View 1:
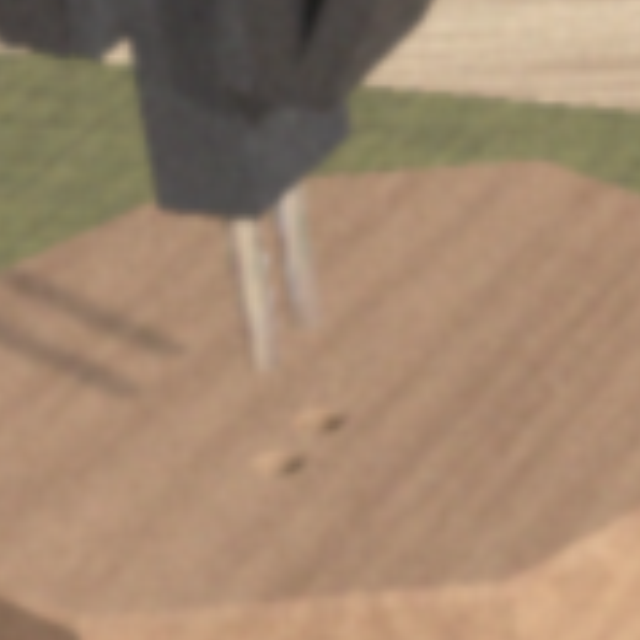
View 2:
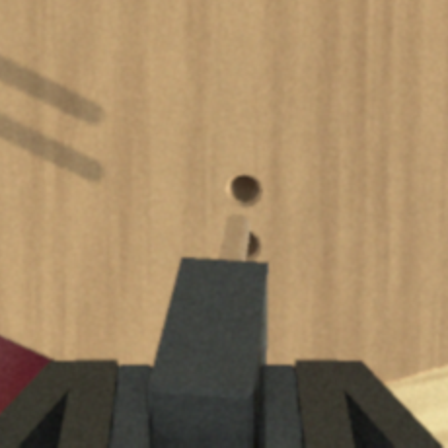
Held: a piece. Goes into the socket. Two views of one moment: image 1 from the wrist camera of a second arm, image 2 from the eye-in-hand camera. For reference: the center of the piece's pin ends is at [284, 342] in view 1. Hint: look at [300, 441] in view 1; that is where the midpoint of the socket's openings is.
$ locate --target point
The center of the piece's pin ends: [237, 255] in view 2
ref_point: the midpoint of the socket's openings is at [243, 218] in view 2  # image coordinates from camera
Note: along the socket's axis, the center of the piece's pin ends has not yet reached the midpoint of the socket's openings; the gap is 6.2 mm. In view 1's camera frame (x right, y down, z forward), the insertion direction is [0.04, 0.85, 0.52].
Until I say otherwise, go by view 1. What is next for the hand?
It's lined up and straight, so push it straight in.

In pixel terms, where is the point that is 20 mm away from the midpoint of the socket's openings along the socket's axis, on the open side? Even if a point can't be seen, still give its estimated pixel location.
[246, 115]

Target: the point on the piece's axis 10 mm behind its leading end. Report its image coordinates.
[257, 179]

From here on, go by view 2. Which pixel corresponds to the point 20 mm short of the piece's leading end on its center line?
[209, 422]

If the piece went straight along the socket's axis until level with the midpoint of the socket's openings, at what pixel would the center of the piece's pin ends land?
[244, 217]

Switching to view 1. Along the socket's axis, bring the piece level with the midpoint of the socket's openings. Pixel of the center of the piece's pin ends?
[301, 441]
